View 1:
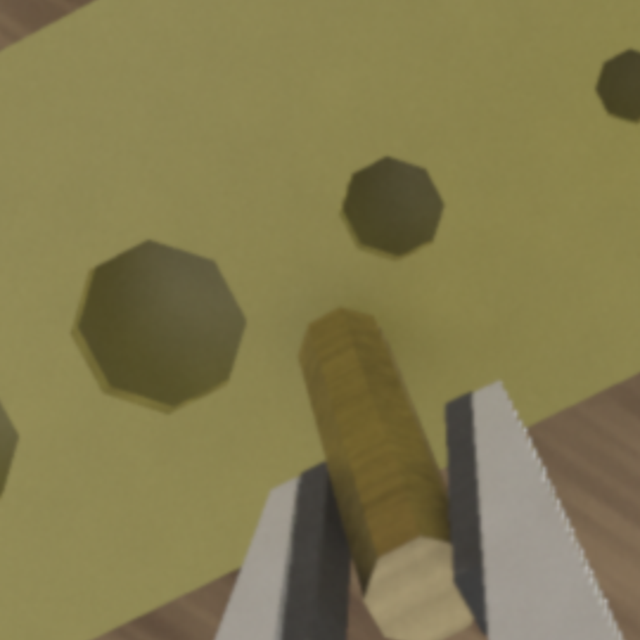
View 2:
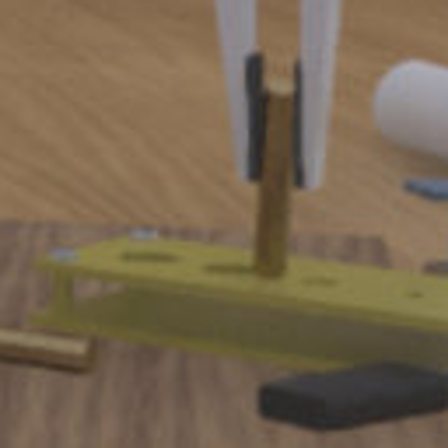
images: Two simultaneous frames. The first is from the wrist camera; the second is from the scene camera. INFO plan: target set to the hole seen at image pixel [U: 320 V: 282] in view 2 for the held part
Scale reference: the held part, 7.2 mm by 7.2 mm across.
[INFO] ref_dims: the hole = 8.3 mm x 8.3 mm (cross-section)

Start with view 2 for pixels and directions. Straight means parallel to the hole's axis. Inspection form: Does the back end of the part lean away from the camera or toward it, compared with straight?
The back end leans 15° toward the camera.
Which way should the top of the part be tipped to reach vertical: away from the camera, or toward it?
away
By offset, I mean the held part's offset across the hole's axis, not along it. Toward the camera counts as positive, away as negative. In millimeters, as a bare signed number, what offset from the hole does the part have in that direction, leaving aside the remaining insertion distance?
3.8
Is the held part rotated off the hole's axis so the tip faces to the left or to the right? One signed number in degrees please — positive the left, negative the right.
1
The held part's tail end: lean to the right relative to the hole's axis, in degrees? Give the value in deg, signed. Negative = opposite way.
1
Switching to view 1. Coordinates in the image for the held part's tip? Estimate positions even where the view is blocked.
[343, 350]
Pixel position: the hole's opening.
[391, 209]
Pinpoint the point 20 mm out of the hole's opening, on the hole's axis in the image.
[369, 247]
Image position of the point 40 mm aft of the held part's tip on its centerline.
[414, 560]
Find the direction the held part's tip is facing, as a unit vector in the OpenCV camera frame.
[-0.16, -0.31, 0.94]
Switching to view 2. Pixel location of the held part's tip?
[269, 273]
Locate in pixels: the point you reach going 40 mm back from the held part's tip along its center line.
[282, 107]
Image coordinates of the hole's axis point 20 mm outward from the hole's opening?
[326, 194]
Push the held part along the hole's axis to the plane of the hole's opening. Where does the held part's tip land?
[268, 282]
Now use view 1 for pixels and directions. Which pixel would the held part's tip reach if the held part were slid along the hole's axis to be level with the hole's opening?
[346, 345]
